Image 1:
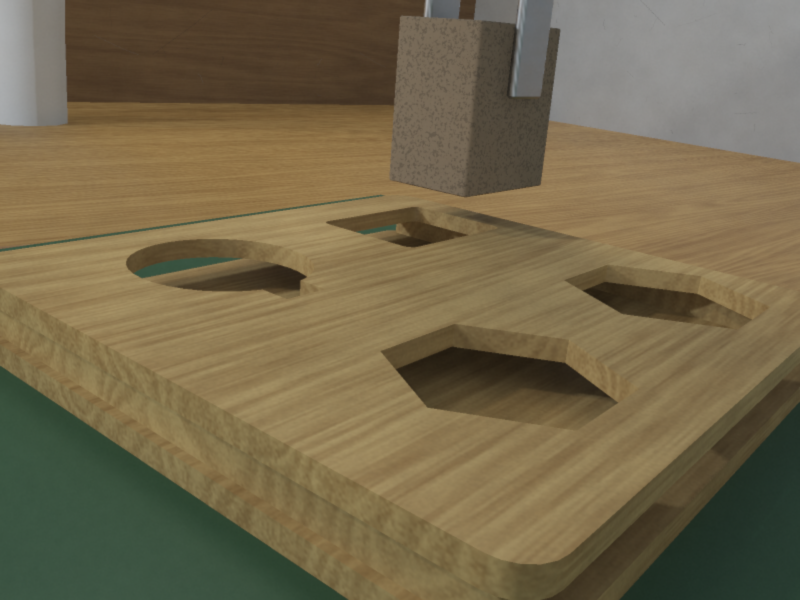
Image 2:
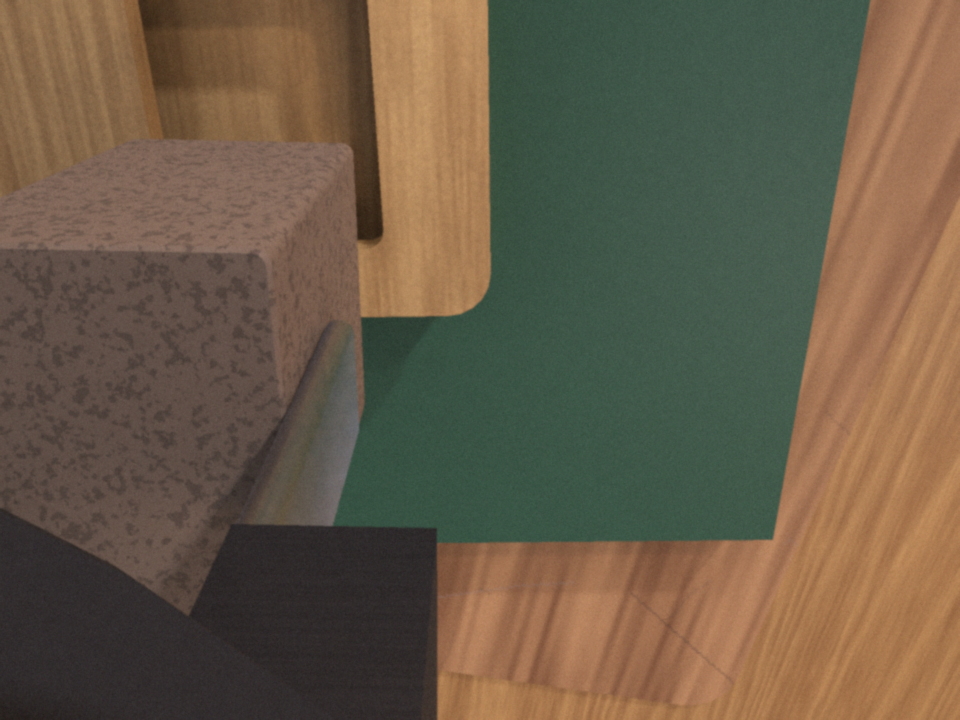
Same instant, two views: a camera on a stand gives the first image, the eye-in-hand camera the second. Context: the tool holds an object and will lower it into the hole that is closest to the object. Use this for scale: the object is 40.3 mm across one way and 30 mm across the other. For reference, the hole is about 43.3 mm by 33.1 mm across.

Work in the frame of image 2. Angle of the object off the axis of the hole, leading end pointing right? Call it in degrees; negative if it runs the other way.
-1
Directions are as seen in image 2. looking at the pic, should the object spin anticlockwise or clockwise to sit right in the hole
anticlockwise
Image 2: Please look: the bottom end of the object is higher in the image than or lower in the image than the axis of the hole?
lower
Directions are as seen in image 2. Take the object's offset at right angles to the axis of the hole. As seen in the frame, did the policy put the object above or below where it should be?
Below
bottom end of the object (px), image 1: (466, 182)
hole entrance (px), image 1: (413, 225)
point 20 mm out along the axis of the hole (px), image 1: (420, 156)
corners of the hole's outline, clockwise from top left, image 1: (321, 222), (416, 206), (501, 227), (411, 248)
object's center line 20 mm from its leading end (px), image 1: (472, 117)
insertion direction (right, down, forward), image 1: [-0.09, 0.95, 0.31]
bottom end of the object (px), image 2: (254, 284)
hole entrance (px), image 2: (259, 104)
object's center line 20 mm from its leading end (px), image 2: (212, 340)
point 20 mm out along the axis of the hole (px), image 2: (216, 128)
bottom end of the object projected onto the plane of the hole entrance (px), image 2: (272, 260)
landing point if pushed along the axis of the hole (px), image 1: (462, 216)
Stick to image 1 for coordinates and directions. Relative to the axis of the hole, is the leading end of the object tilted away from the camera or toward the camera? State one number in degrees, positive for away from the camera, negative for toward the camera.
0
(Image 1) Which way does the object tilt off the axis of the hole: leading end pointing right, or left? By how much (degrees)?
right, 1°
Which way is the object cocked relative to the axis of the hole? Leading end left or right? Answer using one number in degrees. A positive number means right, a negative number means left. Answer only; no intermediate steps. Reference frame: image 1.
+1
